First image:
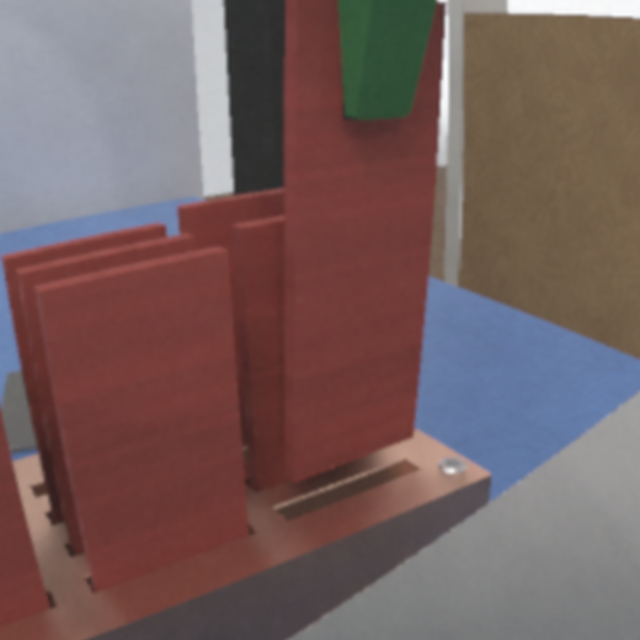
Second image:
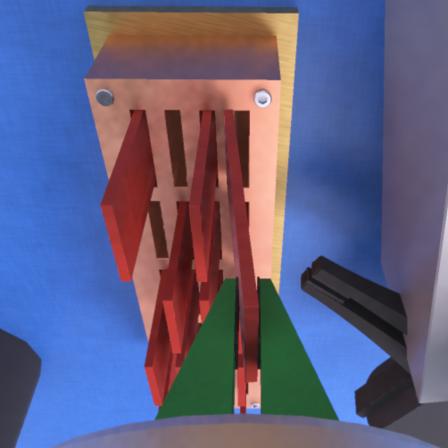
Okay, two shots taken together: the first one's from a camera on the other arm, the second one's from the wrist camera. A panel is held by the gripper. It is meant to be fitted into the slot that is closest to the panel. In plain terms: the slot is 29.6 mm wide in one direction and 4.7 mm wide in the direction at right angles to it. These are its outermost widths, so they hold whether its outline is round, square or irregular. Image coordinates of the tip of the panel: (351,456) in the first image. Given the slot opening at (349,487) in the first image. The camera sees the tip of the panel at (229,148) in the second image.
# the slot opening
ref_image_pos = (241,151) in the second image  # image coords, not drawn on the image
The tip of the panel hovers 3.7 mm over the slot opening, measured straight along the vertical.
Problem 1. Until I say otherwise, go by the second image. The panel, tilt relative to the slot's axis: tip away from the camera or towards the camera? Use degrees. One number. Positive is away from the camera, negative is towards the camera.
0

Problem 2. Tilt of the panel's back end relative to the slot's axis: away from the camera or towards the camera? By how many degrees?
0 degrees

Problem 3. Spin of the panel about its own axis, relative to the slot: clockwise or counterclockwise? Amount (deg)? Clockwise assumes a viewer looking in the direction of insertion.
0 degrees

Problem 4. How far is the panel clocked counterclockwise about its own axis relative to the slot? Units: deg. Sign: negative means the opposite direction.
0

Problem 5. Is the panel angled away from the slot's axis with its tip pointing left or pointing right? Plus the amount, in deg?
left, 5 degrees

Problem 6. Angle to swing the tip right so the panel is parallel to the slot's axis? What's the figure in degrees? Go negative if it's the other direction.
5

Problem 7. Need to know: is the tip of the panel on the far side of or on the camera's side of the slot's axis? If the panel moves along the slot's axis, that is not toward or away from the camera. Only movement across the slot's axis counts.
camera's side

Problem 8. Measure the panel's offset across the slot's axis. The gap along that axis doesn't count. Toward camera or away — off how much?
3.2 mm toward the camera.

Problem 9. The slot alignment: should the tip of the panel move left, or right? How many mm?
right, 4.2 mm
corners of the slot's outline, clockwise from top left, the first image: (274,507), (403,459), (419,468), (288,520)
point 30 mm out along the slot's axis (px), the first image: (348,335)
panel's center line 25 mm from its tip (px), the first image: (358,335)
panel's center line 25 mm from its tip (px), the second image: (234,193)
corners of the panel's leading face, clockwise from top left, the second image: (223,109), (233,108), (235,183), (226,183)
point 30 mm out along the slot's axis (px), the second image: (240,204)
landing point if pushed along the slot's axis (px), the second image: (230,142)
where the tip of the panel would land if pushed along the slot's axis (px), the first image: (351,473)

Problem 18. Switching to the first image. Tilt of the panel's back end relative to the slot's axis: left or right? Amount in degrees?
right, 3 degrees

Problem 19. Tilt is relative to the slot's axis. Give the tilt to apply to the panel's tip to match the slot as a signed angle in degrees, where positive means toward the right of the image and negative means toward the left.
+3°
